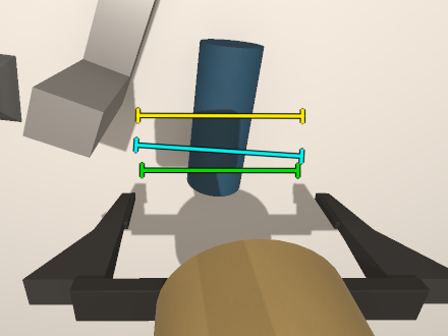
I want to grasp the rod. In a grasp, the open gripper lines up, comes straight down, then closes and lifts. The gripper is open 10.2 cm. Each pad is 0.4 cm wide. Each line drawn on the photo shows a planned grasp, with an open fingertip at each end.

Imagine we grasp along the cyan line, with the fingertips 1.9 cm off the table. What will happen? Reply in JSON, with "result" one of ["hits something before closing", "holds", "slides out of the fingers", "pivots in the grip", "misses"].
{"result": "holds"}
